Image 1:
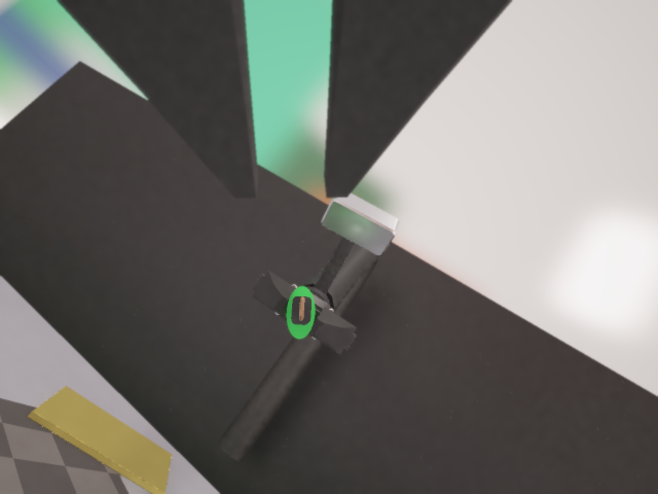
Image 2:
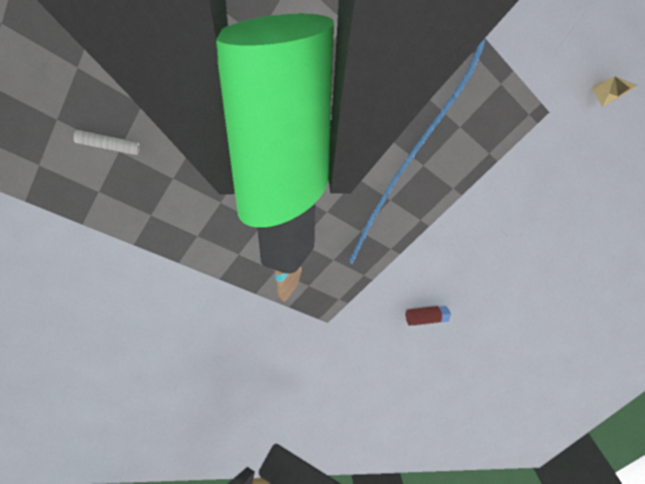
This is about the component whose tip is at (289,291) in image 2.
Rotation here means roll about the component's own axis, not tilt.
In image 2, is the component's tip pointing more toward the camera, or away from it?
away
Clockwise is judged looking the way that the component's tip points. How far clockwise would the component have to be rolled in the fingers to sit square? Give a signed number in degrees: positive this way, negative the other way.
-29
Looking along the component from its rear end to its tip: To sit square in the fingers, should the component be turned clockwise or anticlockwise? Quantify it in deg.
anticlockwise, 29 degrees
